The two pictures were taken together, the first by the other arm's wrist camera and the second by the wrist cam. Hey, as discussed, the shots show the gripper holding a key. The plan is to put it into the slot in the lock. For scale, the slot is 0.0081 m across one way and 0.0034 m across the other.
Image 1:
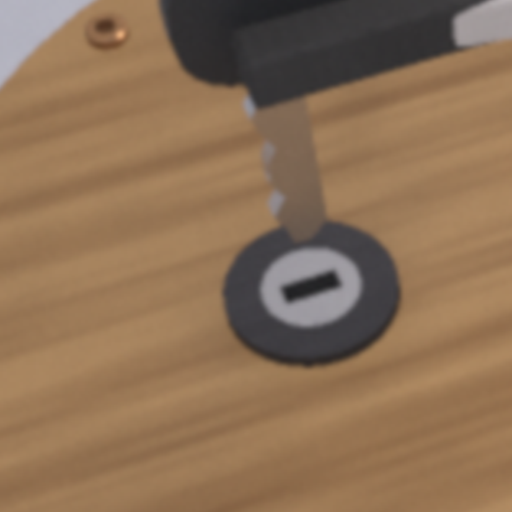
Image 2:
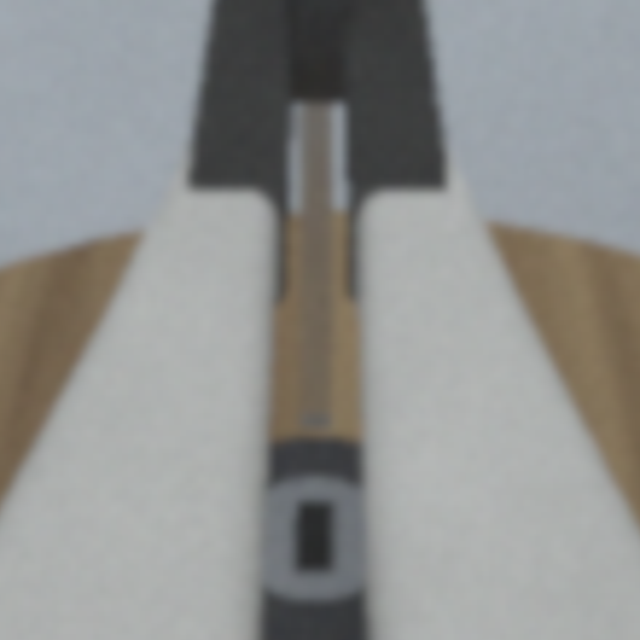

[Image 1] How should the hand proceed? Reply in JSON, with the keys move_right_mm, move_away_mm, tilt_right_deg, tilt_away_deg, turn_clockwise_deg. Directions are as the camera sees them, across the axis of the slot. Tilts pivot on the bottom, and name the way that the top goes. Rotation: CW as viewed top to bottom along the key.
{"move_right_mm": 0.0, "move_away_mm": 0.1, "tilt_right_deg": 0, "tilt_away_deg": 0, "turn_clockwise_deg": 0}
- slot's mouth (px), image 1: (311, 286)
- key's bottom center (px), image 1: (300, 233)
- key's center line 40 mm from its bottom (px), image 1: (256, 14)
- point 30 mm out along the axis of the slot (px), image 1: (281, 138)
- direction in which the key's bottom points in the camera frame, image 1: [-0.05, 0.56, 0.83]
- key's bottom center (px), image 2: (315, 417)
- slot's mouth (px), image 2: (314, 536)
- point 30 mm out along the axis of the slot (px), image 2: (318, 219)
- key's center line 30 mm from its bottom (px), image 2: (318, 89)
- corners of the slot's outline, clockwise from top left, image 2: (295, 500), (334, 500), (335, 574), (293, 574)
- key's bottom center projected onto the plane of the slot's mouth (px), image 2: (314, 536)
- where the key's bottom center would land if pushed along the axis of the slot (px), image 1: (310, 287)
